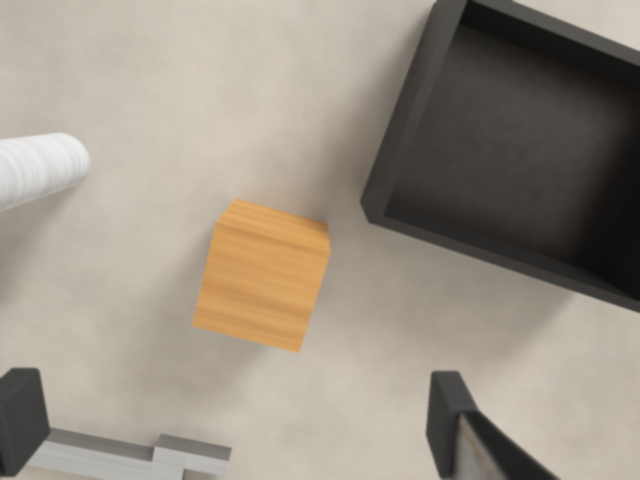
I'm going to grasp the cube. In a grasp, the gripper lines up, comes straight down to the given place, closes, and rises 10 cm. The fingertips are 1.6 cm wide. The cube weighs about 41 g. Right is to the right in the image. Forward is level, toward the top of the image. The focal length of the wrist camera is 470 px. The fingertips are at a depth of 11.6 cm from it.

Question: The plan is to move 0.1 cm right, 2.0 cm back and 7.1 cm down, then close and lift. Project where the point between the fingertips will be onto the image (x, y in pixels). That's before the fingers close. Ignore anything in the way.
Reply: (271, 337)

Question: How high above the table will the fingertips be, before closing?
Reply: 2.6 cm

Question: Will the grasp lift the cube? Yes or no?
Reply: No
